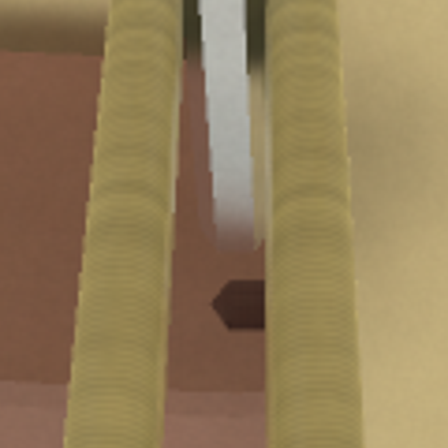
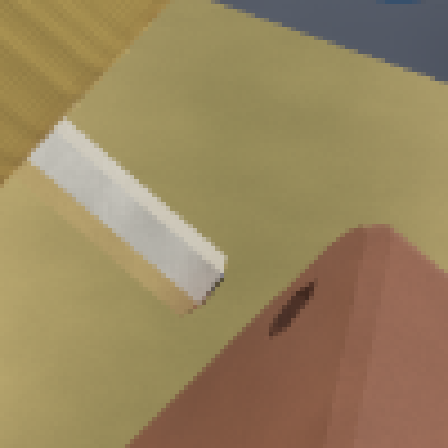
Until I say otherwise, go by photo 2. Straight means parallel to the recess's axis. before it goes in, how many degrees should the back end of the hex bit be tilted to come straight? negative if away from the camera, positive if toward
-3.9°
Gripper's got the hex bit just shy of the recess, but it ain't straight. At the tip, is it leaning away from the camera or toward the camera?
Away
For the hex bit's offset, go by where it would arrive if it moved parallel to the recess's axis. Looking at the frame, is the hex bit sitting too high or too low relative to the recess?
Too low
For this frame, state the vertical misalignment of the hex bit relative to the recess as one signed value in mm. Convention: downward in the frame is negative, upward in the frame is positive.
-3.6 mm
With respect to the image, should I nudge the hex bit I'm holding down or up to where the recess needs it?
up
